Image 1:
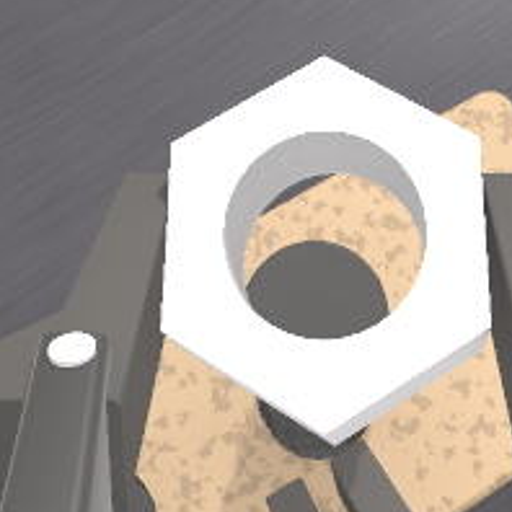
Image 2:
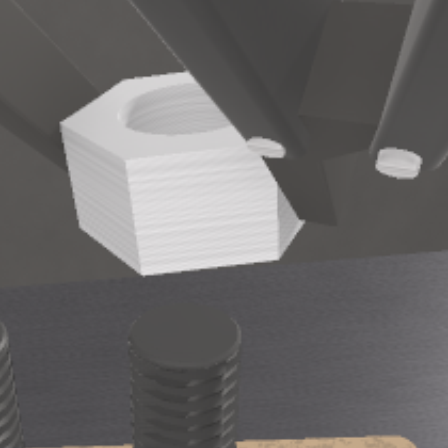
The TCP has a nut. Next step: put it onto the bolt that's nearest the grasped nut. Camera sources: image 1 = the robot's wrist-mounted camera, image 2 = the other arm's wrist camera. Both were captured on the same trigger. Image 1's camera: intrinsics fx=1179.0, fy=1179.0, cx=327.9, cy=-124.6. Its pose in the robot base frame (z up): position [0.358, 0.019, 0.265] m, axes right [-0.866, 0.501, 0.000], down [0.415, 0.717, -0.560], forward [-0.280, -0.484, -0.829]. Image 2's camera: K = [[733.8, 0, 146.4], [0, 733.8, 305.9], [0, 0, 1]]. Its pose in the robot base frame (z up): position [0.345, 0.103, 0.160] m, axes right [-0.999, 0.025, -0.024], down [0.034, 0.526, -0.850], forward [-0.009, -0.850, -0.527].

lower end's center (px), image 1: [334, 264]
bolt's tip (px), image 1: [314, 313]
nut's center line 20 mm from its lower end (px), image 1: [324, 231]
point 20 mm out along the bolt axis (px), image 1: [312, 277]
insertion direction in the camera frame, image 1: [0.00, 0.56, 0.83]
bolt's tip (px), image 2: [184, 330]
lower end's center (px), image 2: [199, 214]
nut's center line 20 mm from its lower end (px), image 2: [190, 108]
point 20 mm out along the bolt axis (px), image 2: [185, 243]
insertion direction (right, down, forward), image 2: [0.02, 0.85, 0.53]
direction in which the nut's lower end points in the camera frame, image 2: [0.12, 0.82, 0.56]
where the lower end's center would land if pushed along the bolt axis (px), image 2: [197, 334]
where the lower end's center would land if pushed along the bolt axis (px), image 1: [333, 313]
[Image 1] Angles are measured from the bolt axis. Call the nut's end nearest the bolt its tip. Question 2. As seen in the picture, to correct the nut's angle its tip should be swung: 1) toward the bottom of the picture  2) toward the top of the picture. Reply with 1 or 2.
1
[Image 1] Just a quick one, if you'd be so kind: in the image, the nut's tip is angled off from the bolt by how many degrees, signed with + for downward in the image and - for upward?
-5°
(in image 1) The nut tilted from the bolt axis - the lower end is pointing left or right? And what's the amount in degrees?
right, 4°
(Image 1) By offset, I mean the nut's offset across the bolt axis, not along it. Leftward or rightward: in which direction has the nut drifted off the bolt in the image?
Rightward
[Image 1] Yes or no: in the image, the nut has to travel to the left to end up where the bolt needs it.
Yes
